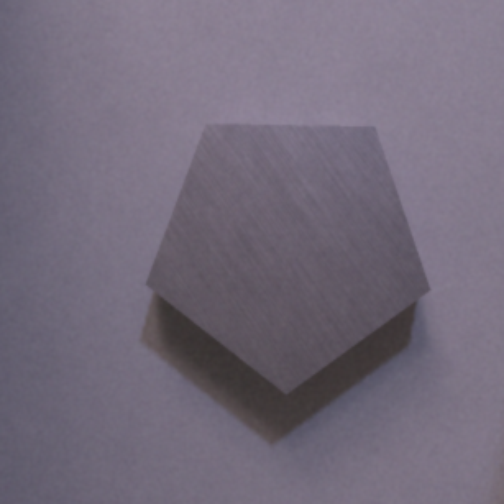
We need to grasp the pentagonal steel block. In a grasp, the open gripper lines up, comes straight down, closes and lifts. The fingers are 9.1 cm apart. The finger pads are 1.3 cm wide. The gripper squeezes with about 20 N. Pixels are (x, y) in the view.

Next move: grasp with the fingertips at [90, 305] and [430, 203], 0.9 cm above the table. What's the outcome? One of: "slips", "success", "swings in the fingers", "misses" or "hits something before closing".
success
